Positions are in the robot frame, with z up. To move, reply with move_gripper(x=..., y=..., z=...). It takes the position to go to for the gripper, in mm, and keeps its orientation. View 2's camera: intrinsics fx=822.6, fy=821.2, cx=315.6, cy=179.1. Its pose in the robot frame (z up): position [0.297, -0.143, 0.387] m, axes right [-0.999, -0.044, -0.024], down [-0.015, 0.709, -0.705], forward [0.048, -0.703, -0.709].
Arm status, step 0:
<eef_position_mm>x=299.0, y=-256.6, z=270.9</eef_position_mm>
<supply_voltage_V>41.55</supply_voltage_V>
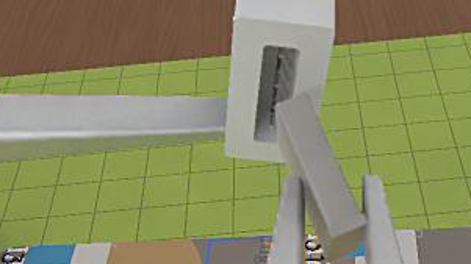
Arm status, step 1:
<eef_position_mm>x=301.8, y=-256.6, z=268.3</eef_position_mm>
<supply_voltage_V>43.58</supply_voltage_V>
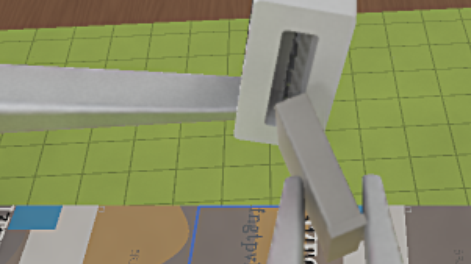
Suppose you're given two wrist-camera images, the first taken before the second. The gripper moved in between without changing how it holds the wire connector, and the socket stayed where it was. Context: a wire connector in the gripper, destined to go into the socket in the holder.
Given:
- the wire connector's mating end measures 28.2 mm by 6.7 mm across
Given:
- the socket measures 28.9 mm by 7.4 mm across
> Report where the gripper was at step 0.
x=299.0, y=-256.6, z=270.9

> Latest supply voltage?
43.58 V

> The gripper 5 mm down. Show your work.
Now at x=301.8, y=-256.6, z=268.3
Move by x=0.0, y=0.0, z=-5.0
x: 301.8 + 0.0 = 301.8
y: -256.6 + 0.0 = -256.6
z: 268.3 - 5.0 = 263.3
Final answer: move_gripper(x=301.8, y=-256.6, z=263.3)

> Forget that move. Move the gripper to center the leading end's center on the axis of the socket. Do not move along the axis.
move_gripper(x=302.5, y=-256.4, z=270.2)
